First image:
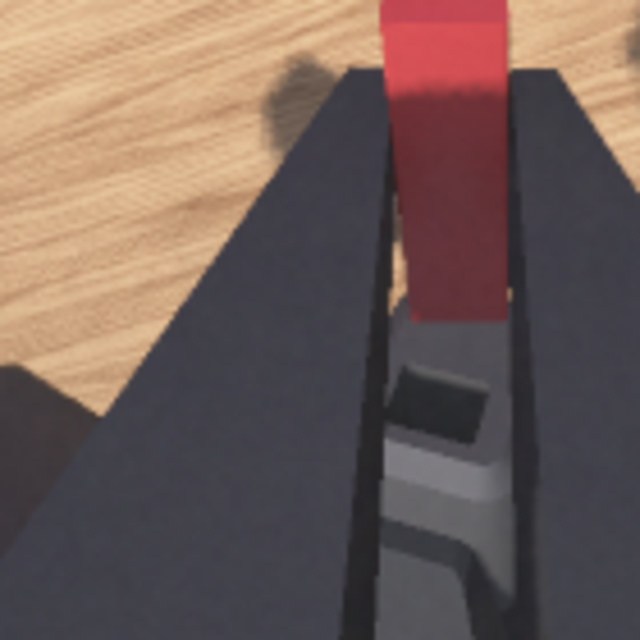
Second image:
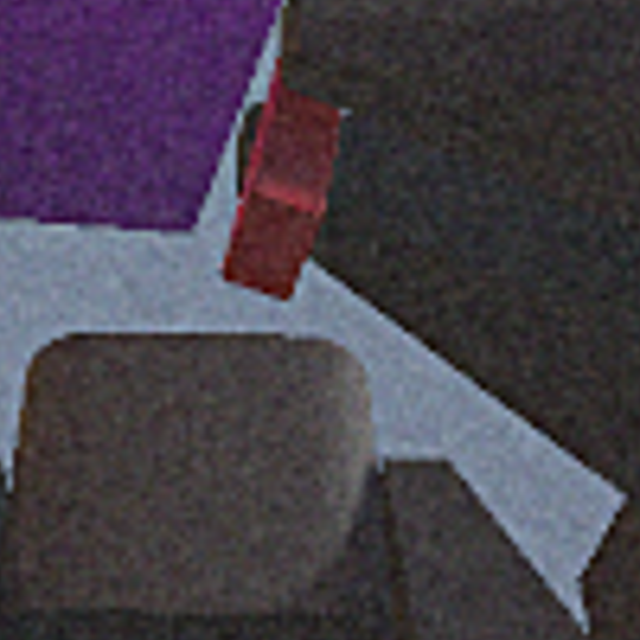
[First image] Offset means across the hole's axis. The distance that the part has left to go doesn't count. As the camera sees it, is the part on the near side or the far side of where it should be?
the near side

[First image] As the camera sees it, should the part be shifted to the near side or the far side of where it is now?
the far side

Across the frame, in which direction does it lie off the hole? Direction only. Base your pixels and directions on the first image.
right

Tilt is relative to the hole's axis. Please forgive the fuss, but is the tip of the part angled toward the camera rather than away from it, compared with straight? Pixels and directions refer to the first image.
No

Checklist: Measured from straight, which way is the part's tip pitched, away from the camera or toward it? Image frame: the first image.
The tip is pitched 9° away from the camera.

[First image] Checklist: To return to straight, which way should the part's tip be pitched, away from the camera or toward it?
The tip should be pitched 9° toward the camera.

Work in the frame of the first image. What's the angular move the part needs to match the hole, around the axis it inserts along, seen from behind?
16 degrees clockwise
